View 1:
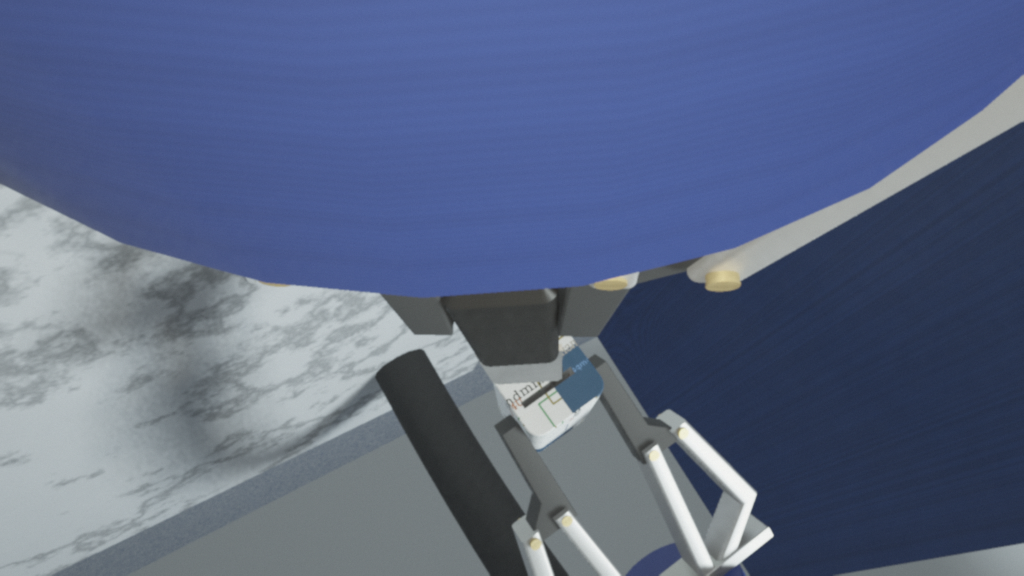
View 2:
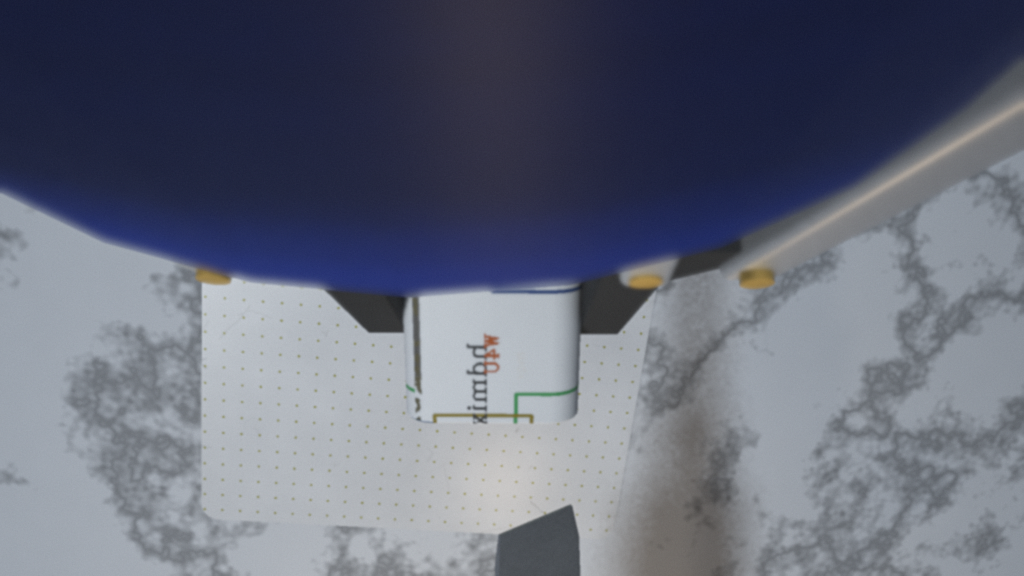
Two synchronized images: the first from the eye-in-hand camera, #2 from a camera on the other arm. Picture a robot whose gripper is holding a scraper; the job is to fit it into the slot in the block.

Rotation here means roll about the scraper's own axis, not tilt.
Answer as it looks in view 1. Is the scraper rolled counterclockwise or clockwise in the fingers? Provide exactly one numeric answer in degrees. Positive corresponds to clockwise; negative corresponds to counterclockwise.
-4
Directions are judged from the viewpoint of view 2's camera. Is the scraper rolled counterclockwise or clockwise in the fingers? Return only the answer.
Clockwise
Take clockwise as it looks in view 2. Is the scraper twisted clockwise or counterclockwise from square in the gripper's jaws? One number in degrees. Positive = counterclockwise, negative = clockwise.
-4
